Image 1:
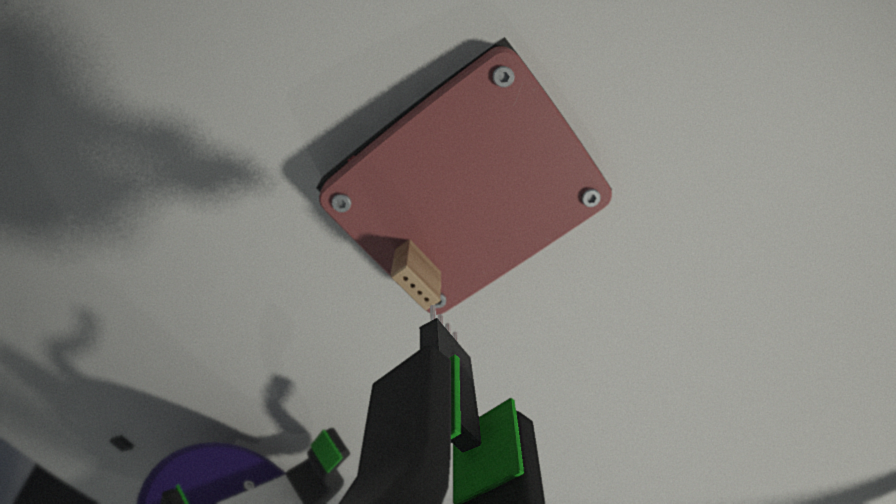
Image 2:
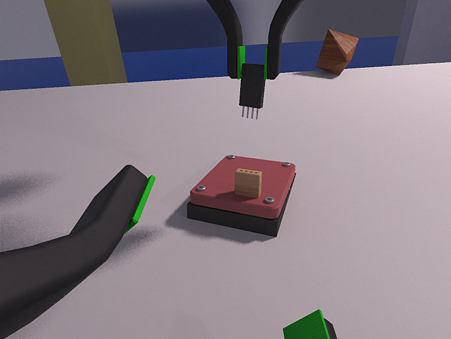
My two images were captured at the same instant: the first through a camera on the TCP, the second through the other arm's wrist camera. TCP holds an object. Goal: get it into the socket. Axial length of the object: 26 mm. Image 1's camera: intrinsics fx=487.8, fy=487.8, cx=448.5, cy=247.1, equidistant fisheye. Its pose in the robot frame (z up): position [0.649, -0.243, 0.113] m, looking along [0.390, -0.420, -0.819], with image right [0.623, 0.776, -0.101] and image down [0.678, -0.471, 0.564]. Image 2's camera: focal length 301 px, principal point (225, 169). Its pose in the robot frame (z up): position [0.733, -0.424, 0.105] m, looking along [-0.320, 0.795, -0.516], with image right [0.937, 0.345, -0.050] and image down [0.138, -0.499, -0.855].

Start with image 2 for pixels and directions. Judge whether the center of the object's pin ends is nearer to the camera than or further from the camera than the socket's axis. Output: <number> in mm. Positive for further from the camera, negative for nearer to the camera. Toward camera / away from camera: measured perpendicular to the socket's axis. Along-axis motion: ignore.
11.7

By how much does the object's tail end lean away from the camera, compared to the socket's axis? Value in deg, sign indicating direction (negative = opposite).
1

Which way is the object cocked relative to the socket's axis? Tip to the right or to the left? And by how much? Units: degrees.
left, 3 degrees

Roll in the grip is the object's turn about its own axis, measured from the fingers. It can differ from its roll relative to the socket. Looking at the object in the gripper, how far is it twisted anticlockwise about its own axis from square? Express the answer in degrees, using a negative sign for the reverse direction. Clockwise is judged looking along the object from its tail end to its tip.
-12

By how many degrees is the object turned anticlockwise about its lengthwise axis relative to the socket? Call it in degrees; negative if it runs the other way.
-7

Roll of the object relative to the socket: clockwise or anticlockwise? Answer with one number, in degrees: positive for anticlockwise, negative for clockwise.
-7
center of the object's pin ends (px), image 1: (444, 320)
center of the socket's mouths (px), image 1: (415, 289)
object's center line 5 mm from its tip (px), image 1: (445, 338)
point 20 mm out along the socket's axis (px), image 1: (410, 345)
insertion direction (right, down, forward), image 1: [-0.01, -0.49, 0.87]
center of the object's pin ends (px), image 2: (249, 118)
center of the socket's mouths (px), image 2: (248, 171)
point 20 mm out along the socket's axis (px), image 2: (249, 132)
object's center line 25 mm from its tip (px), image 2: (254, 65)
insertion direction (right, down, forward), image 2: [0.00, 0.92, 0.40]
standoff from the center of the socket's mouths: 24.0 mm
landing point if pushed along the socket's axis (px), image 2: (248, 162)
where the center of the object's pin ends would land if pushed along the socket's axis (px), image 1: (444, 254)
